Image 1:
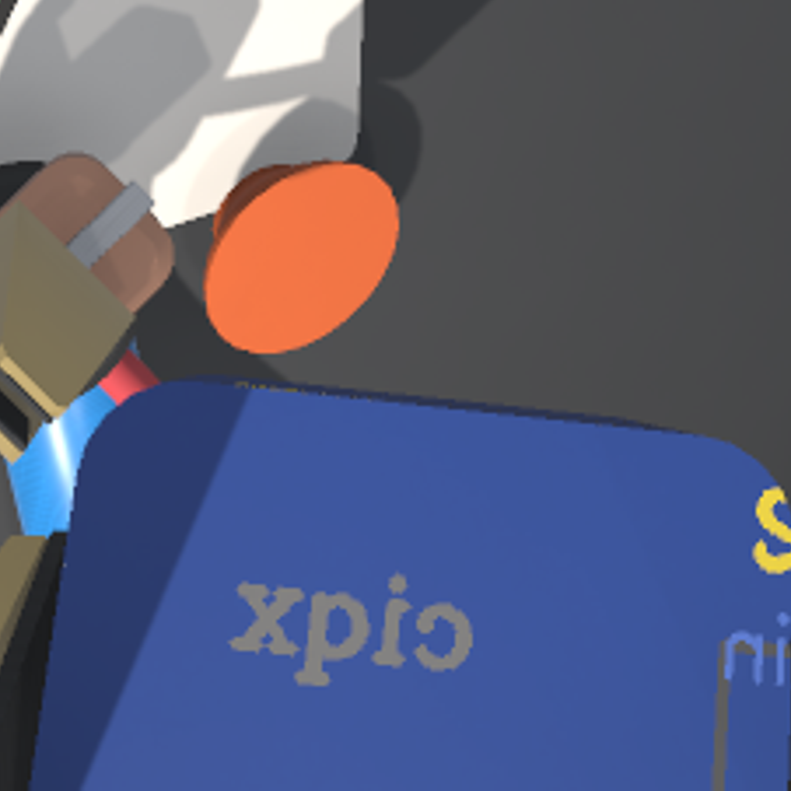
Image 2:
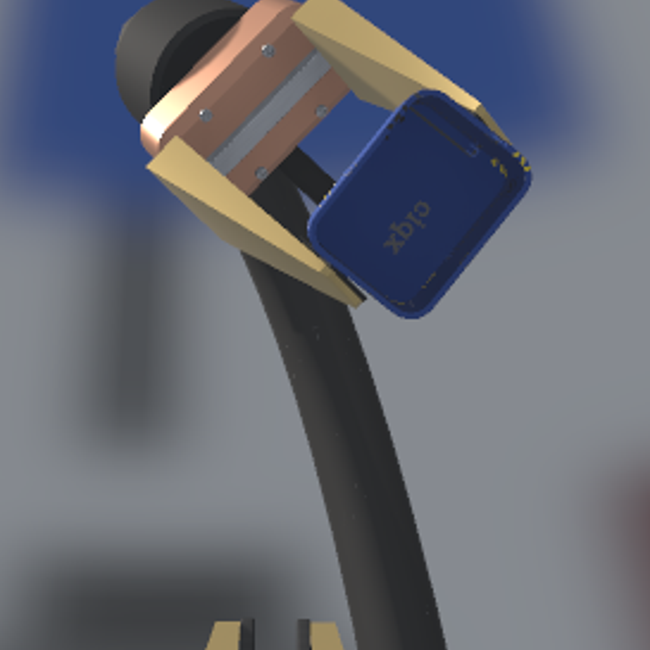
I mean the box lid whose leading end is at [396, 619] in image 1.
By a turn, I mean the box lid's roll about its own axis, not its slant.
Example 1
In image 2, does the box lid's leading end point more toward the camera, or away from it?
toward
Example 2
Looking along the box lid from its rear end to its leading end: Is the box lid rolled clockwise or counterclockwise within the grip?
clockwise
